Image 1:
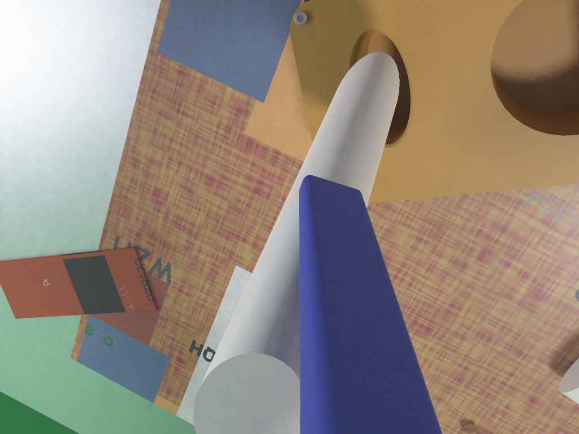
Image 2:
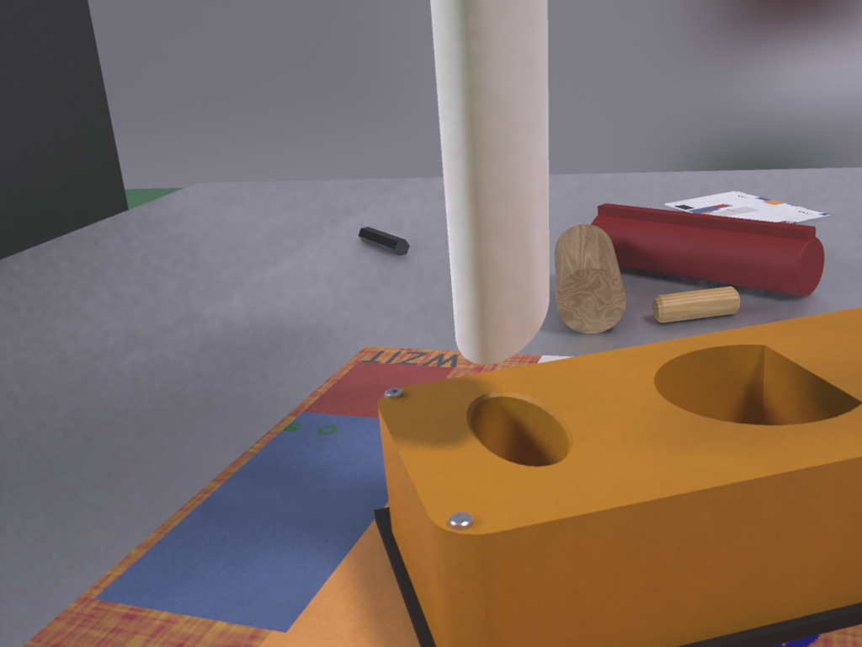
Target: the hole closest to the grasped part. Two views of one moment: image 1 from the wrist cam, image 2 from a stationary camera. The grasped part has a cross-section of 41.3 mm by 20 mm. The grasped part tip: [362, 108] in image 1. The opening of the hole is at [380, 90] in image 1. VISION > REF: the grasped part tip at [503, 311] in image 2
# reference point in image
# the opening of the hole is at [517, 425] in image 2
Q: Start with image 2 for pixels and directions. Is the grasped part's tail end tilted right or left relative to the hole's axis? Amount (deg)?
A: Right, 1°
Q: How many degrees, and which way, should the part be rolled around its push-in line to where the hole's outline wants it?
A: 32° counterclockwise.
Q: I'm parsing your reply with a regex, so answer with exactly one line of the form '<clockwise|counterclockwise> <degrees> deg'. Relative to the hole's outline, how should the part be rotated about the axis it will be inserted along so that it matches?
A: counterclockwise 32 deg
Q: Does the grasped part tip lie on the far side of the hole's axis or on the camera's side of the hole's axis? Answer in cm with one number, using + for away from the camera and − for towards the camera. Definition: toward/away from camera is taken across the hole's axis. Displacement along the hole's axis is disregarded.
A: 0.0
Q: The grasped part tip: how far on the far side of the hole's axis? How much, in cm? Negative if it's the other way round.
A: 0.0
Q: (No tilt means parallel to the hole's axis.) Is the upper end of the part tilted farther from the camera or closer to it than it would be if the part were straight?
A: closer
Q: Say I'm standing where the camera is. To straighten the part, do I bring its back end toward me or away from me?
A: Away
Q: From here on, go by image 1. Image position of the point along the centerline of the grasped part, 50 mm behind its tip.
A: [328, 199]
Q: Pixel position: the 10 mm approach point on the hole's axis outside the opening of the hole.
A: [376, 95]
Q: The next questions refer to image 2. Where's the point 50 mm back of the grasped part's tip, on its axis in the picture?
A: [495, 108]
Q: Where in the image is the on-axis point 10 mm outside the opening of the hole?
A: [515, 388]
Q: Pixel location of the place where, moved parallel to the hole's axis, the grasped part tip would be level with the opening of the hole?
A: [511, 426]
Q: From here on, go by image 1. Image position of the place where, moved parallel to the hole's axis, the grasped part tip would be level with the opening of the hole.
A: [376, 90]
